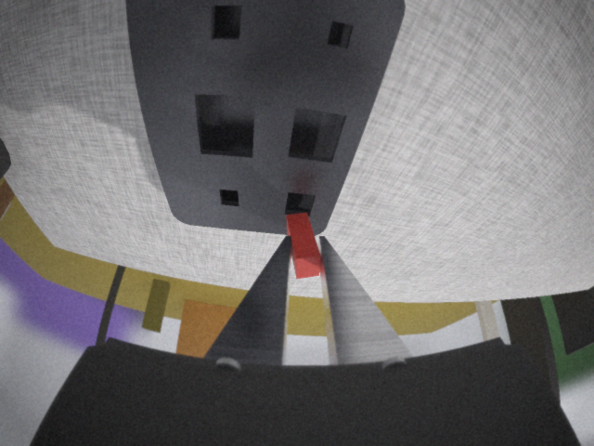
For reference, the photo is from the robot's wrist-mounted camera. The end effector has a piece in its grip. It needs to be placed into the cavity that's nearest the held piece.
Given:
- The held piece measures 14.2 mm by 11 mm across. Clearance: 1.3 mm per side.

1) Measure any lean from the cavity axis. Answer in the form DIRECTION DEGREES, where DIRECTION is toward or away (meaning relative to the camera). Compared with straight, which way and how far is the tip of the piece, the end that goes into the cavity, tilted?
away 14

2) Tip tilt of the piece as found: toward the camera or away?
As found, the tip is tilted 14° away from the camera.

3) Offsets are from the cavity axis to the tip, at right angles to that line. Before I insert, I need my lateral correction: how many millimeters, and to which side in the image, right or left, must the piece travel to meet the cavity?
1.3 mm, right

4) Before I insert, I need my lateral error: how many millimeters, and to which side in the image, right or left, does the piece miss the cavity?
1.3 mm, left

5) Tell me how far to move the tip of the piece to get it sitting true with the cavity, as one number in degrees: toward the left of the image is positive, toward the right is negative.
-10°

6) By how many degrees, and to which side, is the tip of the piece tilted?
10° to the left

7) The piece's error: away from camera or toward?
Away from the camera.

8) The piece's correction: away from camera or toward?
Toward the camera.

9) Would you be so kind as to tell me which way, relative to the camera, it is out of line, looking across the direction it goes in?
Away from the camera

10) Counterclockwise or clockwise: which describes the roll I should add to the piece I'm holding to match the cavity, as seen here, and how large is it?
Clockwise, 8°.

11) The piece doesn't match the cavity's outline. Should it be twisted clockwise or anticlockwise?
clockwise
